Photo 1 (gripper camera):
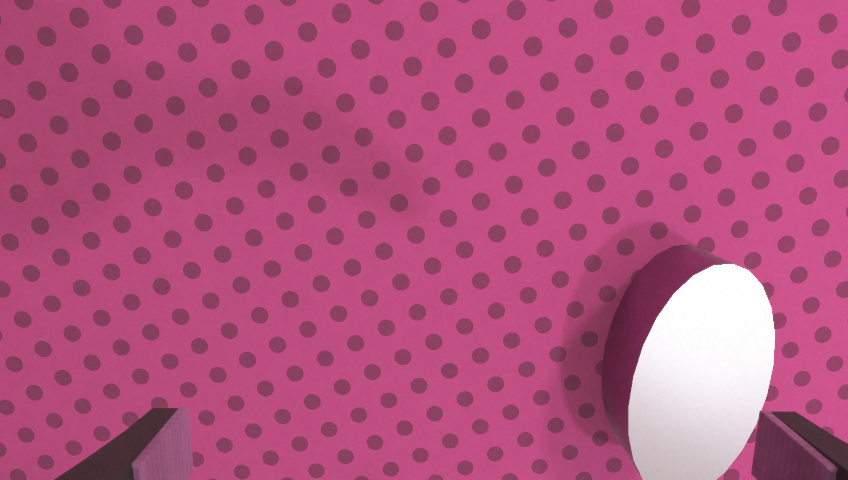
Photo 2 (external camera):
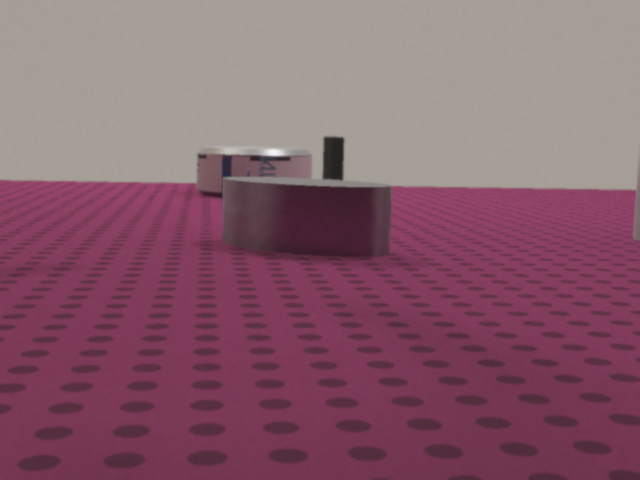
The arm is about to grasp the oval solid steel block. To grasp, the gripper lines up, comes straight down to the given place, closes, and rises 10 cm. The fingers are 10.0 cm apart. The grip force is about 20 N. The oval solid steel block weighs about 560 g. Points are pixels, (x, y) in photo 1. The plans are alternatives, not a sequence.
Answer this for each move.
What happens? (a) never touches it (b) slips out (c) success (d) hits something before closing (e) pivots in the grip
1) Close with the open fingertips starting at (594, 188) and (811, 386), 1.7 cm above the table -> b
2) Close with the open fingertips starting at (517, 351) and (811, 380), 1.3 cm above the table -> c
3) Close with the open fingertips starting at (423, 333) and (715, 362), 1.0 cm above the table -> d
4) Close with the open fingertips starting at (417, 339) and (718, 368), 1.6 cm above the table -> d
